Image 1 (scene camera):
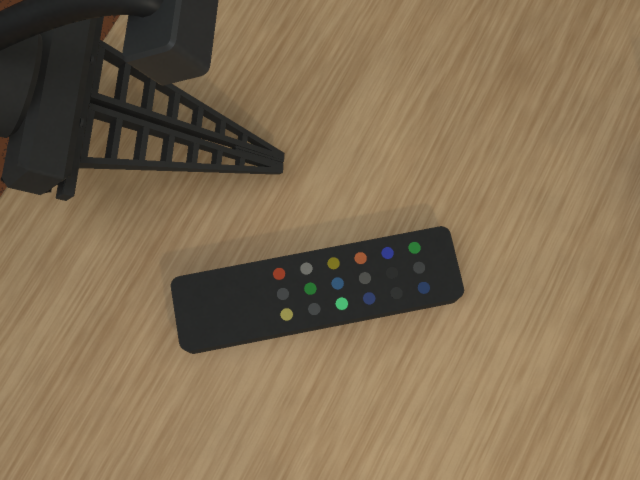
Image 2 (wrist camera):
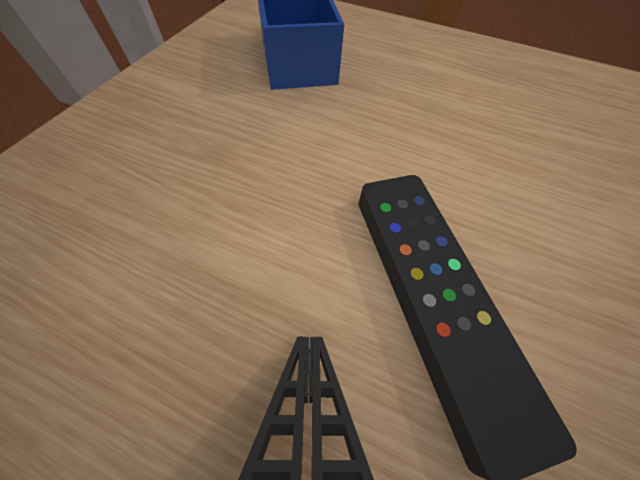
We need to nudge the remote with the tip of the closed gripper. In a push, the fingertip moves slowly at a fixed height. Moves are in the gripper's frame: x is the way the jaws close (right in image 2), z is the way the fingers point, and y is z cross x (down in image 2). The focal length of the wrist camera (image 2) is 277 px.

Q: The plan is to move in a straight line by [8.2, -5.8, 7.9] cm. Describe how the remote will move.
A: It slides, and turns clockwise by about 30° (seen from above).

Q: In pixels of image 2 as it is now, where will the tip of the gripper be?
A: [430, 194]
